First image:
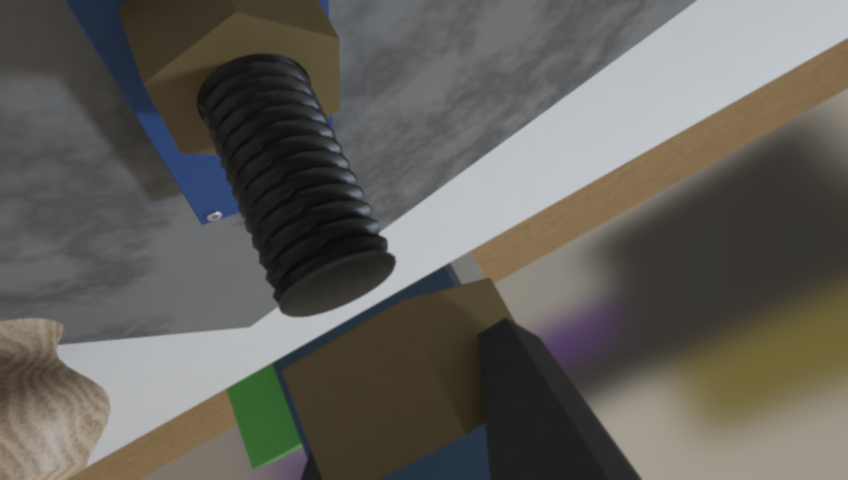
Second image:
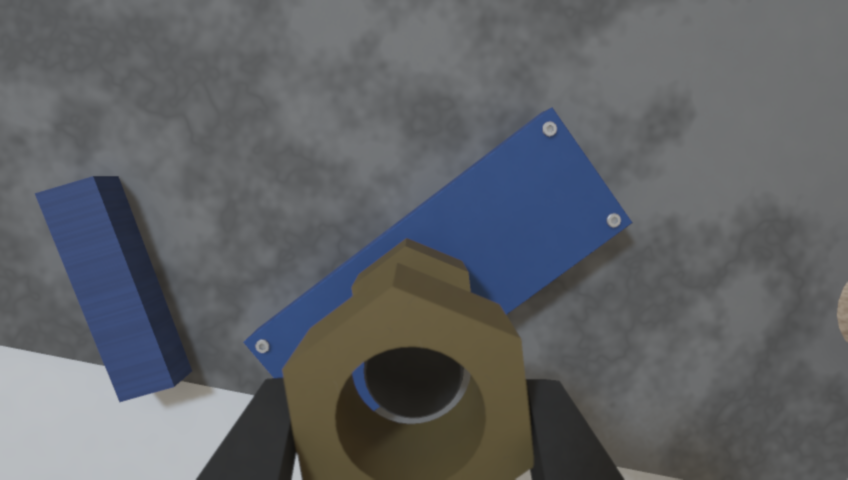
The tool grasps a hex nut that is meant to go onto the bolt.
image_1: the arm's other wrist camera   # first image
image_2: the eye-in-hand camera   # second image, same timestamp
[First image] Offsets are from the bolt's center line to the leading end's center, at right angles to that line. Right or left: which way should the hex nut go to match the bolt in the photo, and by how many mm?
Left, 4.3 mm
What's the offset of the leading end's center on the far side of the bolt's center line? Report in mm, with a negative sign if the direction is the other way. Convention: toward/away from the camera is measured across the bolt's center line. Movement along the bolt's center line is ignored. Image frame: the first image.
4.0
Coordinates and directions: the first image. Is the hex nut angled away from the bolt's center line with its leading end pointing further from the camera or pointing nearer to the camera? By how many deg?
0°
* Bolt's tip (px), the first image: (341, 289)
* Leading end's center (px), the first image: (388, 335)
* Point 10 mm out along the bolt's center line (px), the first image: (363, 338)
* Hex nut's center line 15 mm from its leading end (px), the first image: (423, 411)
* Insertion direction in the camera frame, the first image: [-0.44, -0.84, 0.31]
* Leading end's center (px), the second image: (411, 367)
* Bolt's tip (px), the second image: (413, 373)
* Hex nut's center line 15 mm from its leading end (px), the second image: (411, 402)
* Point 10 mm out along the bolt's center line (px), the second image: (413, 393)
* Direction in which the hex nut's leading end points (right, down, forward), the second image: [-0.02, -0.14, 0.99]
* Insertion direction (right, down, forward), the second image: [-0.02, -0.14, 0.99]
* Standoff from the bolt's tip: 10.7 mm
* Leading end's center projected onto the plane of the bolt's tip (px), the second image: (412, 348)
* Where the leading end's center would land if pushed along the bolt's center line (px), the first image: (365, 285)
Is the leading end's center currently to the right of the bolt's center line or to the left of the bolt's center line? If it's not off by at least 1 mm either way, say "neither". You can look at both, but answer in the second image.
neither
